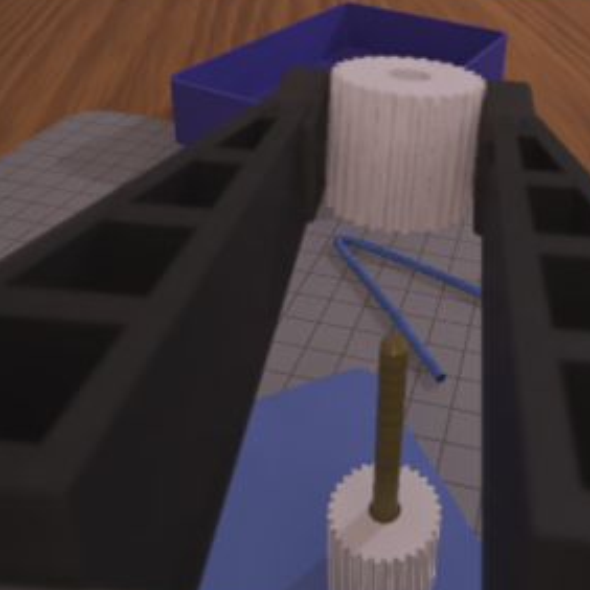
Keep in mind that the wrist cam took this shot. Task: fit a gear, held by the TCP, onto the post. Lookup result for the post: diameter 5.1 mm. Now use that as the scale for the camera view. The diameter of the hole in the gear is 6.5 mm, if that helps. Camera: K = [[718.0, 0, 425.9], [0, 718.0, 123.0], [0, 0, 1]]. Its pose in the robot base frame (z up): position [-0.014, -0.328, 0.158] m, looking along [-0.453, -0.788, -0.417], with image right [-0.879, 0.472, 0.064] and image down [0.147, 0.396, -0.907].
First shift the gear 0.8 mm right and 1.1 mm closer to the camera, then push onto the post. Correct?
Not yet. That move goes the wrong way. Tilt the gear's upper end 6° closer to the camera, pivoting on its leading end. Shift the gear 0.8 mm right and 1.1 mm farther from the camera. Then guide it straight on.

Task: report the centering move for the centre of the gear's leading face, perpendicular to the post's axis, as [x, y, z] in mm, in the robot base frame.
[-1.2, -0.6, 0.0]

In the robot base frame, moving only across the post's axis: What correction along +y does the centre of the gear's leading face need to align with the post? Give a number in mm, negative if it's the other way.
-0.6

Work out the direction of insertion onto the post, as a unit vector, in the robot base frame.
[0.00, 0.00, -1.00]

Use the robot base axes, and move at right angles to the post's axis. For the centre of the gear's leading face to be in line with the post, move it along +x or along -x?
-x

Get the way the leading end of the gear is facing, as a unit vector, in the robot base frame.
[0.08, 0.08, -0.99]
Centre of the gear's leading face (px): [397, 200]
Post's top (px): [394, 340]
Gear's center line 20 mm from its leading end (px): [409, 74]
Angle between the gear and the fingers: 99°
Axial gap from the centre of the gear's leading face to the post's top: 28.7 mm
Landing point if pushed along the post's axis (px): [389, 344]
